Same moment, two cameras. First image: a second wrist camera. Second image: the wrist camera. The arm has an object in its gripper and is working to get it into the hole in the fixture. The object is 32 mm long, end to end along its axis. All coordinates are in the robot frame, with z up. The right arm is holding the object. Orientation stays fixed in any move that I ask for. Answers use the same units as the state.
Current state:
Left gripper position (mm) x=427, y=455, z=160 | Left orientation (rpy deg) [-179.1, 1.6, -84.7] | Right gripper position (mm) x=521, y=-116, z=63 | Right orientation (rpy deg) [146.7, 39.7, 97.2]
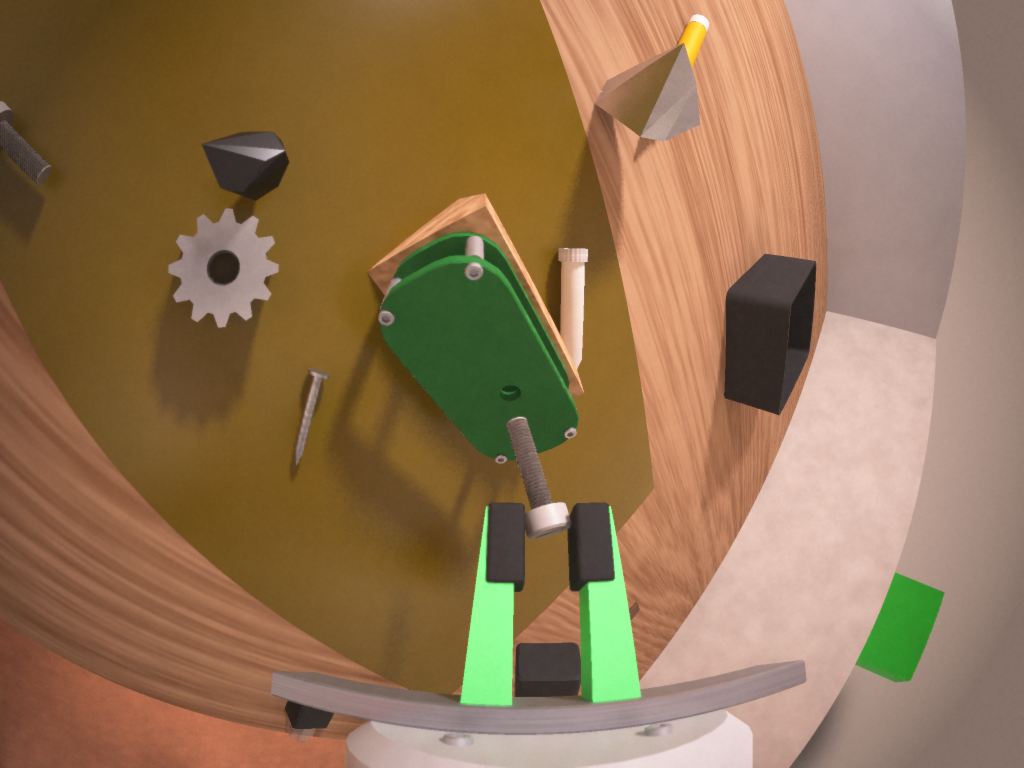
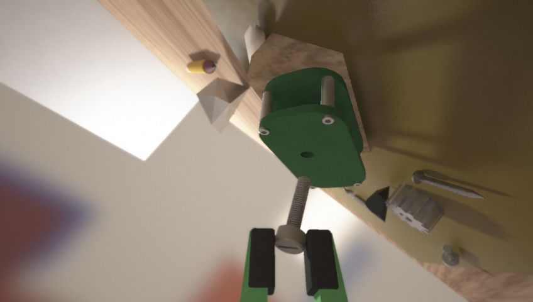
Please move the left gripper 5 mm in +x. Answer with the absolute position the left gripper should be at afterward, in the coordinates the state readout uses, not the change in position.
x=432, y=455, z=160
